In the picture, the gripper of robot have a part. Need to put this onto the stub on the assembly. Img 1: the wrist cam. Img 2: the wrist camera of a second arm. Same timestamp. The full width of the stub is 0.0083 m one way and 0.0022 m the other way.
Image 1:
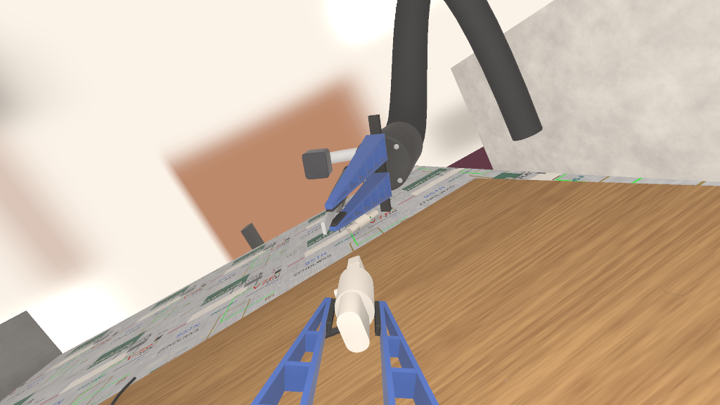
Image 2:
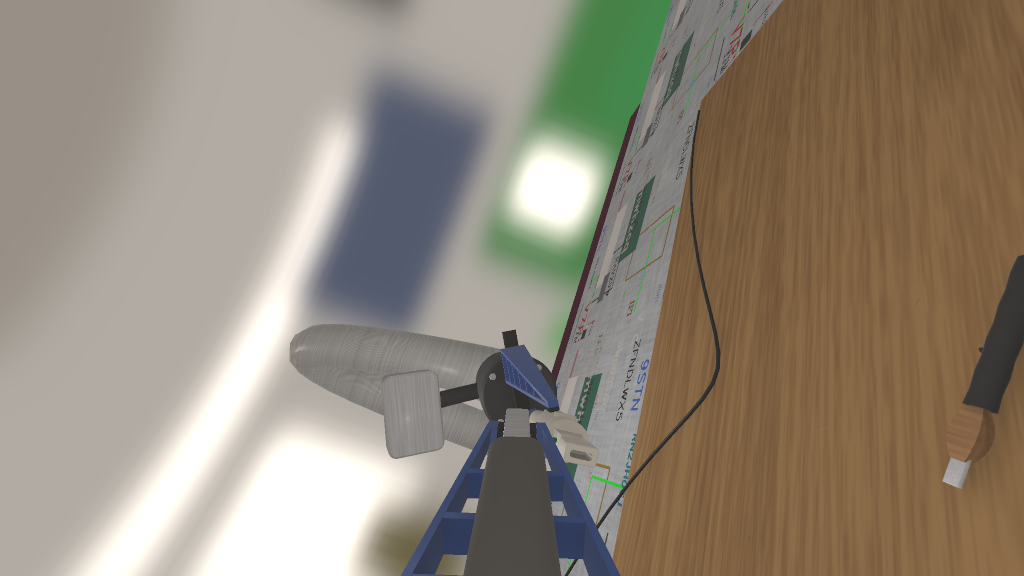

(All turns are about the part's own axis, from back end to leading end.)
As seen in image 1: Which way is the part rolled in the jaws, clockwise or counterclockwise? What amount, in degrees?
counterclockwise, 24 degrees
